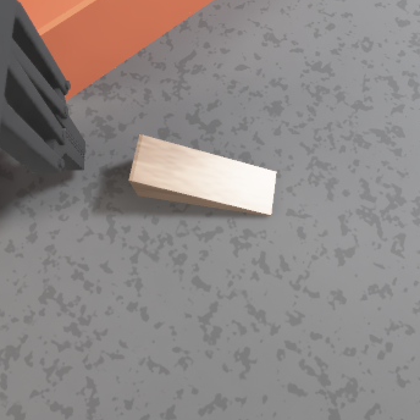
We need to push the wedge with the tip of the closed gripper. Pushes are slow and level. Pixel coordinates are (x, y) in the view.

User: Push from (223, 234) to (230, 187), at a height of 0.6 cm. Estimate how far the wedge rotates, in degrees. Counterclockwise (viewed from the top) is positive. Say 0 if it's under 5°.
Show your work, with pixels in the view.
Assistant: In the view, it goes mostly up.
The center of mass is at (189, 176).
The push's line passes right of the center of mass.
Pushing up, right of the center of mass, turns it counterclockwise.
Answer: 30
